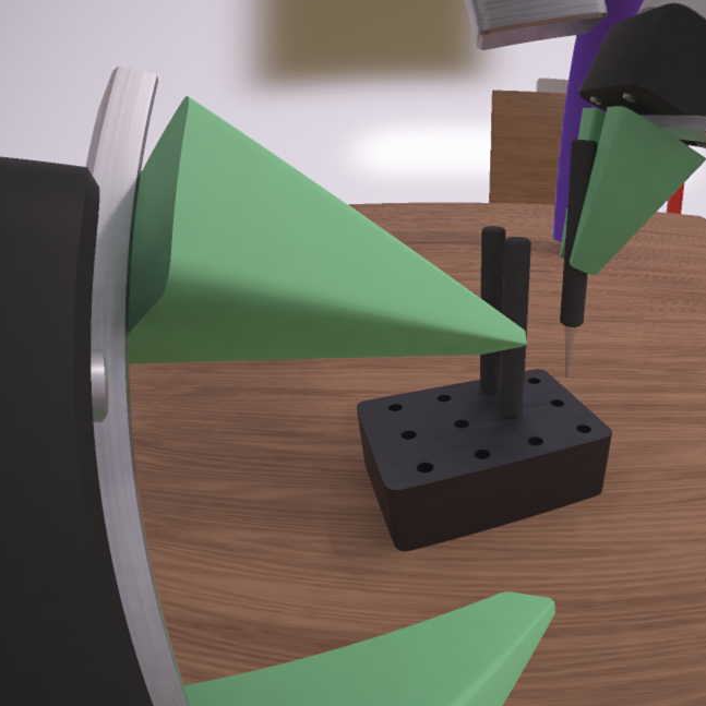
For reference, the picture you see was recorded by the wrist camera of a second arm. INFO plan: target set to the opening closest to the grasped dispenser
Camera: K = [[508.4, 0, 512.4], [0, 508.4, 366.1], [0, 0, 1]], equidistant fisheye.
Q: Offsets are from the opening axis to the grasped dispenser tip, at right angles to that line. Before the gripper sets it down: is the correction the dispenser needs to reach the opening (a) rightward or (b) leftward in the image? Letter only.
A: b
